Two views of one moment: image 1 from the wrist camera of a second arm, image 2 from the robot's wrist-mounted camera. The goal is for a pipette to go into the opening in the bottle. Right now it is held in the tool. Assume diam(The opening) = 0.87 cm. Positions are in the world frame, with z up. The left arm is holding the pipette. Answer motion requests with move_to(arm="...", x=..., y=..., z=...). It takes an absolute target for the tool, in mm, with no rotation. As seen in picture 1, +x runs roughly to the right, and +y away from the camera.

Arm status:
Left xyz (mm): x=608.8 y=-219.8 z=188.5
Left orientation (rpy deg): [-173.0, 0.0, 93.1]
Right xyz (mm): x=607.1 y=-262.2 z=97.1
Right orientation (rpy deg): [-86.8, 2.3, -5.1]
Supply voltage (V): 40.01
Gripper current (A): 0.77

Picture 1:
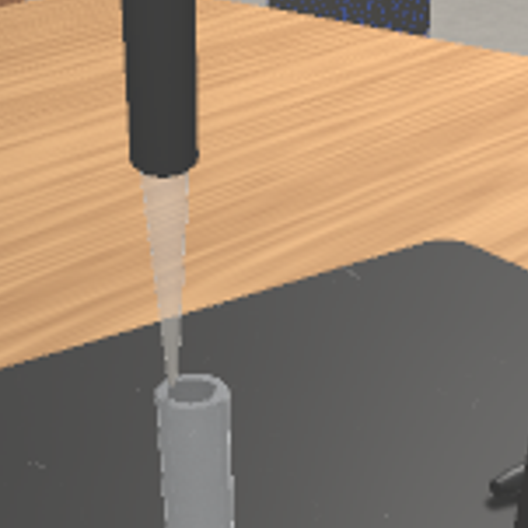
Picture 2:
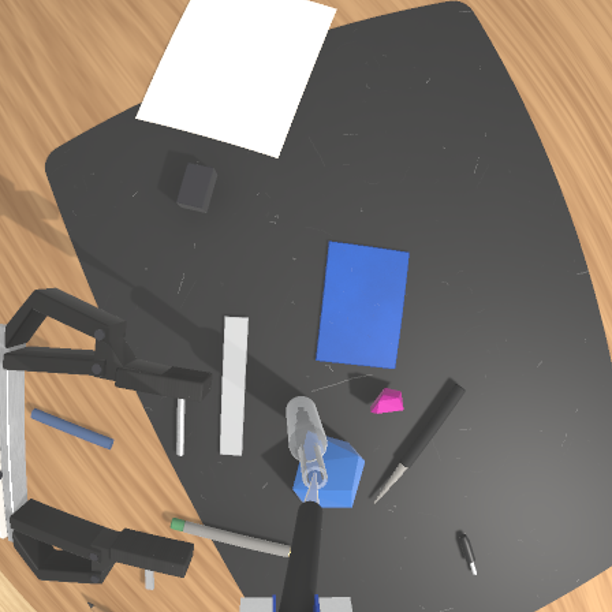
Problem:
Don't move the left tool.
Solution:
move_to(arm="left", x=608.8, y=-219.8, z=188.5)
